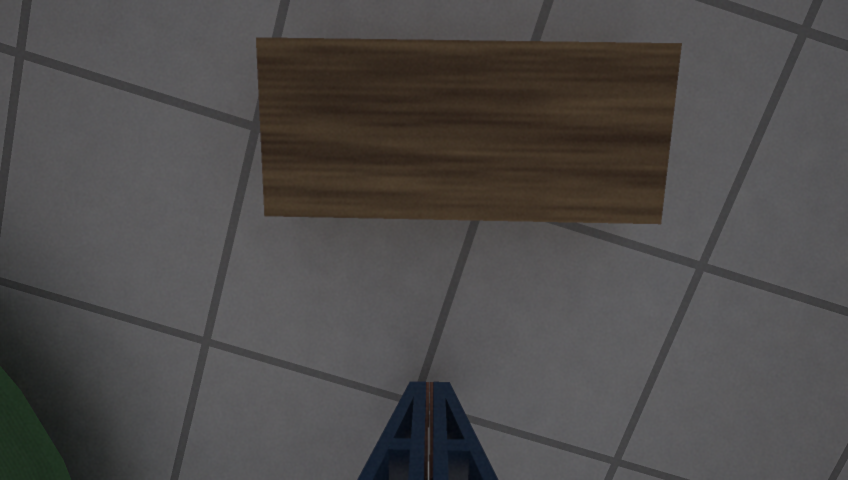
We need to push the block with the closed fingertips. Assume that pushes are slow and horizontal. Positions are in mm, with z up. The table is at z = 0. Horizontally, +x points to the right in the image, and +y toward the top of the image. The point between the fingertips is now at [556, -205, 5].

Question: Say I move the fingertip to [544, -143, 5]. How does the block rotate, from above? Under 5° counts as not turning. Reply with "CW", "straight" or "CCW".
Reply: CW

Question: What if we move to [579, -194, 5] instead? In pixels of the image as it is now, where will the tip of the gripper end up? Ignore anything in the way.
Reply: [523, 355]

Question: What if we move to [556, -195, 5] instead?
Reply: [429, 360]

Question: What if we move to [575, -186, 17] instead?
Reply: [517, 346]
